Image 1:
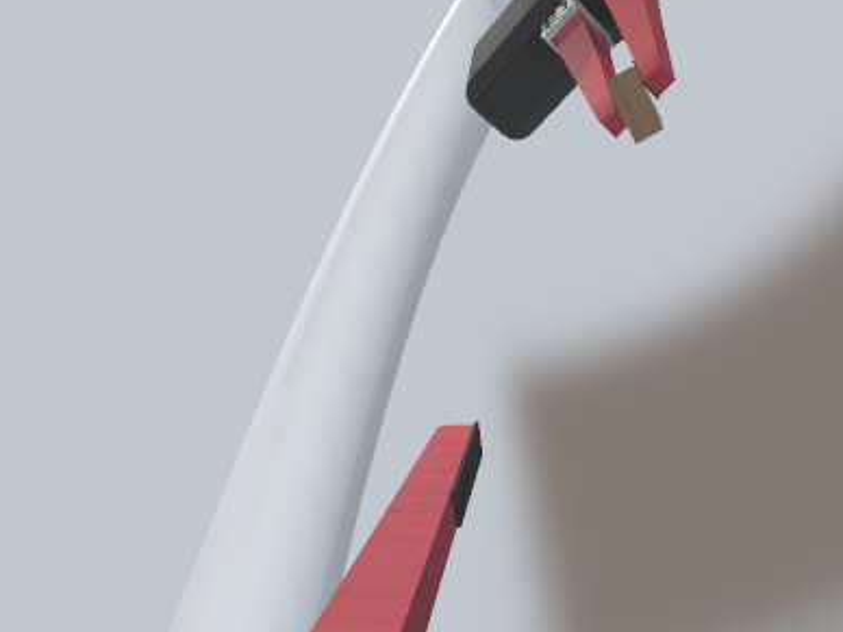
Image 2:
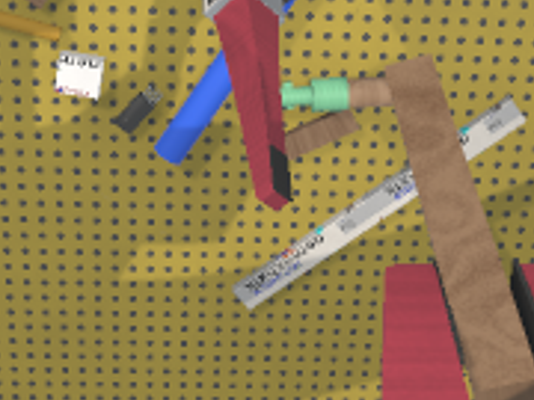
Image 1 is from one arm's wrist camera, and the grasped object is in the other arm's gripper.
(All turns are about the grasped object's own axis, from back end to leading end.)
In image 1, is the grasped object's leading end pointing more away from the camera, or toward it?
toward
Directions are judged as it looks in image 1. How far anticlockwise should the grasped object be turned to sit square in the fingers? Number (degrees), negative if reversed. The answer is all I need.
15
